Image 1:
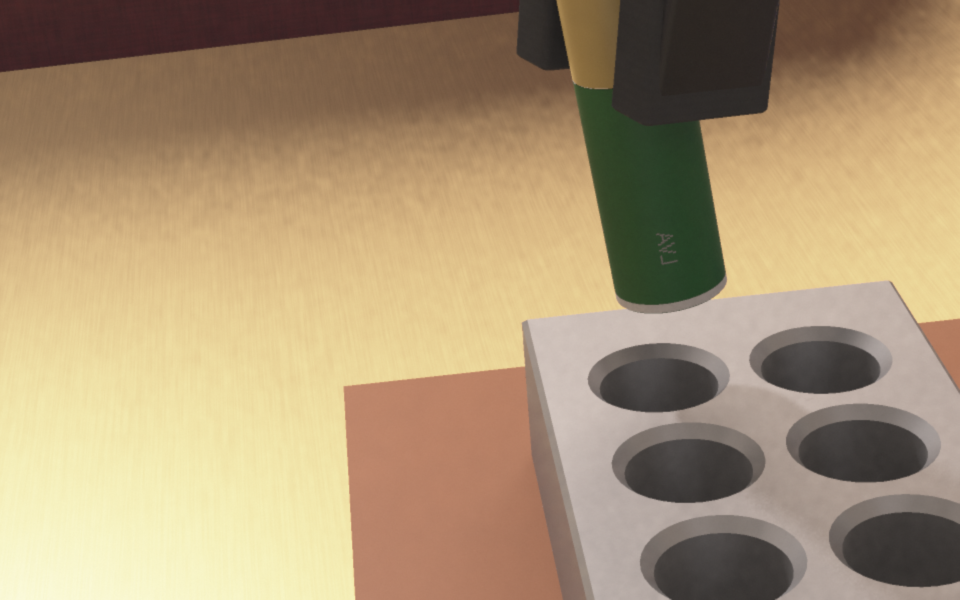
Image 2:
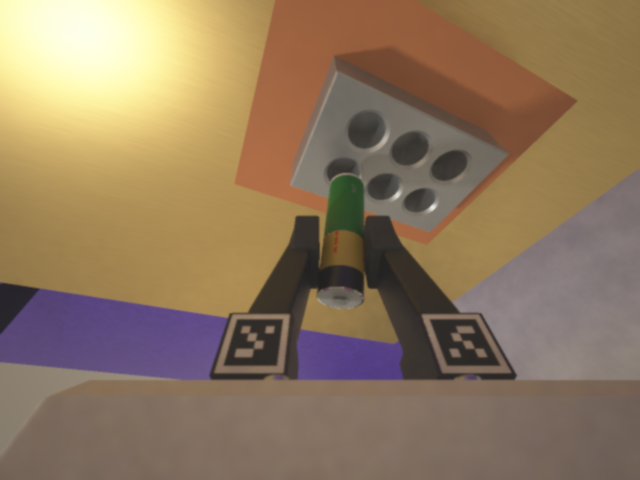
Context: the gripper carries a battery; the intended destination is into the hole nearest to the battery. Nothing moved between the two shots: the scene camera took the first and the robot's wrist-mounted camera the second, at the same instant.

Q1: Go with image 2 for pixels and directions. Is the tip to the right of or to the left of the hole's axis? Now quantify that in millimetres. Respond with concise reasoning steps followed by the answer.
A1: Tip at (346, 186), hole at (343, 174)
Gap along the axis ≈ 15.5 mm
Pushed straight in, it lands at (345, 170)
Its miss has a component of 1.7 px right
Scale that way ≈ 1.74 px/mm
Offset = 1.7 / 1.74 = 1.0 mm
Final answer: 1.0 mm right
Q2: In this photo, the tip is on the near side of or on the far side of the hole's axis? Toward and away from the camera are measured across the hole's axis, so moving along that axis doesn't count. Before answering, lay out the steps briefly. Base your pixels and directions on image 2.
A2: Image 2: tip at (346, 186), hole at (343, 174)
Image 1: tip at (671, 289), hole at (658, 376)
Let g be the gap along the axis, d the offset away from image 2's camera, and s the offset to the right in image 2
s ≈ 1.0 mm
In image 2 it looks 6.2 mm out along the axis: 0.55 g + 0.83 d = 6.2
In image 1 it looks 14.0 mm out along the axis: 0.87 g - 0.32 d - 0.37 s = 14.0
Solving: g = 15.5 mm, d = -2.8 mm
Final answer: Near side
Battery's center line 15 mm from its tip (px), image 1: (656, 205)
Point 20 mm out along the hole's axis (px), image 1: (654, 268)
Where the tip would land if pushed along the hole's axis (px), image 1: (674, 373)
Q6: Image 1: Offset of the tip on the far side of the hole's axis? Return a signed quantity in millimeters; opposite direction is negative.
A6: 1.1
